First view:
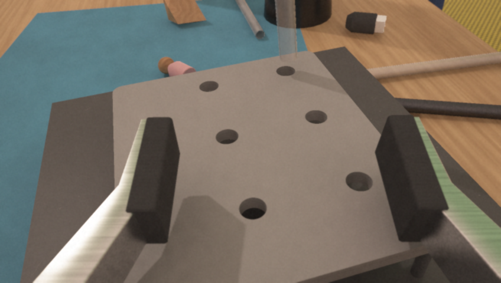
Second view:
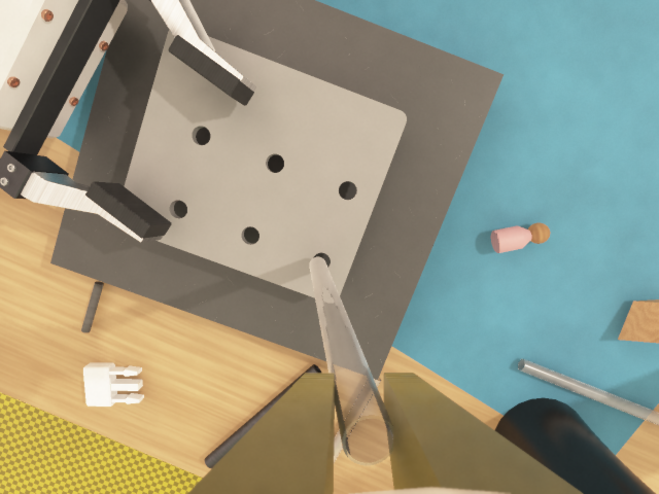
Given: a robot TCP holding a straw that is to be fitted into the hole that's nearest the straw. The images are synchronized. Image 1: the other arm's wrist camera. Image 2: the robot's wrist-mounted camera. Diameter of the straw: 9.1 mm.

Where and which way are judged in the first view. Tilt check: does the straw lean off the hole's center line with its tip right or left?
Right

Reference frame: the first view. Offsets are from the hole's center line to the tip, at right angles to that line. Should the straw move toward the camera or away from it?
away

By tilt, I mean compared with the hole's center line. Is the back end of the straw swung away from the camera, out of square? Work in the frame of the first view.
Yes

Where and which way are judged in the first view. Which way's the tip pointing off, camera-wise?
Toward the camera.

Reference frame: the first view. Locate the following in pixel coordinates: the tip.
(288,58)

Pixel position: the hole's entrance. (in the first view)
(285,71)

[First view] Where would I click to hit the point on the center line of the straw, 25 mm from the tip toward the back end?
(285,9)

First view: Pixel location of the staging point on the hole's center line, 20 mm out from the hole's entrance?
(285,36)

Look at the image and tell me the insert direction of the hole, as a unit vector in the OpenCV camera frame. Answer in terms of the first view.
[0.06, 0.74, 0.67]

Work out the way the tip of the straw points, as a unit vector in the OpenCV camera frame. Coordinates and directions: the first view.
[0.12, 0.80, 0.59]

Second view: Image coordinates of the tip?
(317,265)

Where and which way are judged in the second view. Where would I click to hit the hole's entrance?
(321,261)

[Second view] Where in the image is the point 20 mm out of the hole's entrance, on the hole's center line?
(319,268)

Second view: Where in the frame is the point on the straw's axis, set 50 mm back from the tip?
(324,288)

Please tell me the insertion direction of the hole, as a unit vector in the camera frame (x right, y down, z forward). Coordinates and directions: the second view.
[0.01, -0.15, 0.99]

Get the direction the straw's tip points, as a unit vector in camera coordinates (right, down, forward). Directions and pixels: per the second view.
[-0.10, -0.16, 0.98]

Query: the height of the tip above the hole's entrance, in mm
8.1 mm

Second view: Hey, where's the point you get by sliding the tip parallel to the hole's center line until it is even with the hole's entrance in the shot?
(318,262)

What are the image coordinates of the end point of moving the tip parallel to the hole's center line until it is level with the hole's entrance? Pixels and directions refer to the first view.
(288,71)
